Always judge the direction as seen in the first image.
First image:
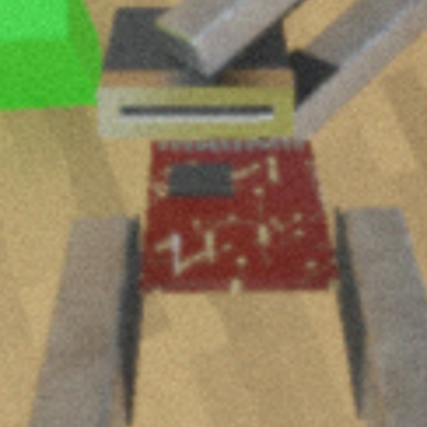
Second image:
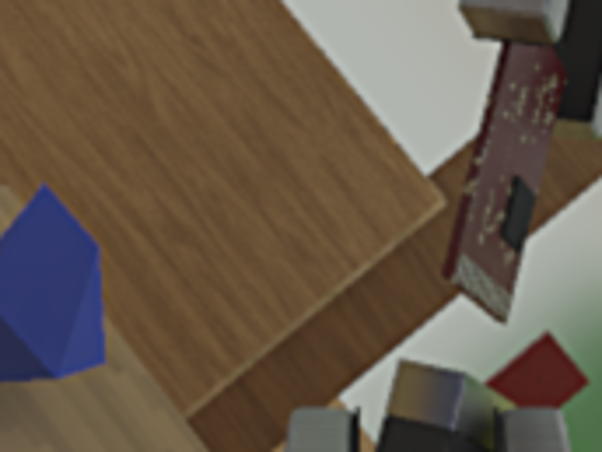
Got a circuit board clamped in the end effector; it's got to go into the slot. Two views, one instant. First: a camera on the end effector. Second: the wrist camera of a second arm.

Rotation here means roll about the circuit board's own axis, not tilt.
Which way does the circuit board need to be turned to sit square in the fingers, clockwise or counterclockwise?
Counterclockwise
